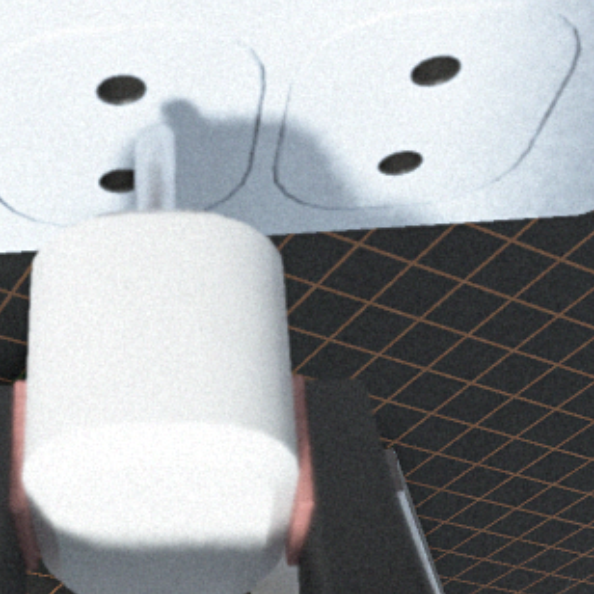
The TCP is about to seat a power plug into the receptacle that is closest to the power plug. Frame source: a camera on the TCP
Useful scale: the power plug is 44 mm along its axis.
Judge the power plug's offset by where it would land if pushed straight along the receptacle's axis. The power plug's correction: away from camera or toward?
Away from the camera.
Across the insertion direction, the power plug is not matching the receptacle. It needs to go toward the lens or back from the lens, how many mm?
Back from the lens, 3 mm.
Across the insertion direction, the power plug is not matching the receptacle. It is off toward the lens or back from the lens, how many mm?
Toward the lens, 3 mm.
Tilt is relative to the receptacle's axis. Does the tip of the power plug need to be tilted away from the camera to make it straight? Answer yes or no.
no
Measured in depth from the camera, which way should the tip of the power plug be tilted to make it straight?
Toward the camera
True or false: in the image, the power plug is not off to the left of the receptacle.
True
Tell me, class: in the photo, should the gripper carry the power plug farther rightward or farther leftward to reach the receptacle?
It should carry it farther leftward.
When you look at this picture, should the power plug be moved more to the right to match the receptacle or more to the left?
left
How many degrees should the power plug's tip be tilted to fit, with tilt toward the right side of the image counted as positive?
-4°
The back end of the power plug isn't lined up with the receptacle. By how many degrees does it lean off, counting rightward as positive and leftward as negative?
-4°
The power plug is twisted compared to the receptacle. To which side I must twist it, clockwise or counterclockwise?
Clockwise
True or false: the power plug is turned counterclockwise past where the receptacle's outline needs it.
True
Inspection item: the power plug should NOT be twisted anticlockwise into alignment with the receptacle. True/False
True
